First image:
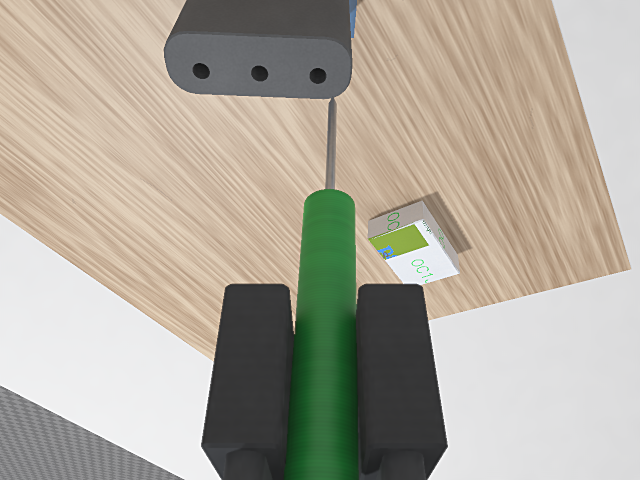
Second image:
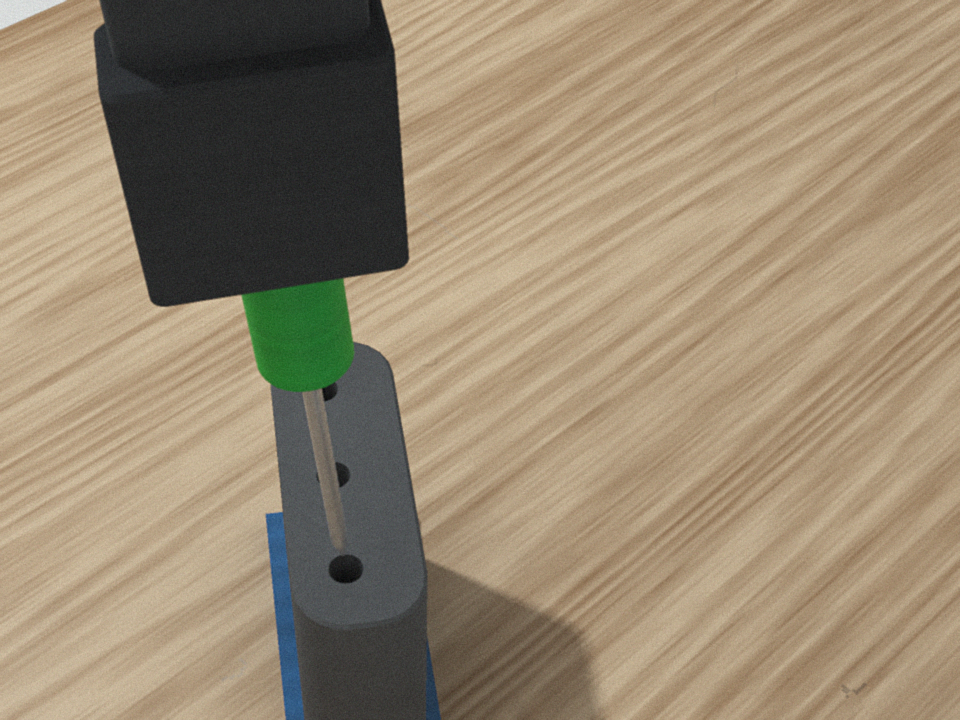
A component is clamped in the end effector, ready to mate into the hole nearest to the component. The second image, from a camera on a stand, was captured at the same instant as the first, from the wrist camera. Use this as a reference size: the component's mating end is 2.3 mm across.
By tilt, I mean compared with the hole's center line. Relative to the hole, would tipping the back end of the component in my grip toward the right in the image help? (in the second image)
Yes
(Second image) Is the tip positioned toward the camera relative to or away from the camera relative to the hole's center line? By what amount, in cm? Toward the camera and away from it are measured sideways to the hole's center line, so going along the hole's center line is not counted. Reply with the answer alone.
Toward, 0.42 cm
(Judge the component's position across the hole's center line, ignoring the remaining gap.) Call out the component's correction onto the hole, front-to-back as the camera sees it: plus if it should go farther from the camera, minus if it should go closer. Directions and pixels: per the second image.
+4.2 mm
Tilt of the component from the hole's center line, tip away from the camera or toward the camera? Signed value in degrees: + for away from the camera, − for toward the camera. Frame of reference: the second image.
-1
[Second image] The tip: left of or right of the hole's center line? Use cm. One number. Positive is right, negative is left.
-0.03
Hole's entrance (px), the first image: (317, 76)
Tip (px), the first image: (332, 96)
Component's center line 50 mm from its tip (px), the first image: (328, 244)
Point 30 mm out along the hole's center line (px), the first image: (315, 140)
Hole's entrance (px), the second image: (345, 568)
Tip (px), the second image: (342, 554)
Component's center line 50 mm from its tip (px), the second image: (293, 290)
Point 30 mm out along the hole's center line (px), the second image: (338, 431)
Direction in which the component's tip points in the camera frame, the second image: [0.05, 0.66, 0.75]
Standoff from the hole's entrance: 0.95 cm
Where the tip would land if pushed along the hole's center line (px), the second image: (344, 595)
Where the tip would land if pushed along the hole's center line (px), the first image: (332, 78)
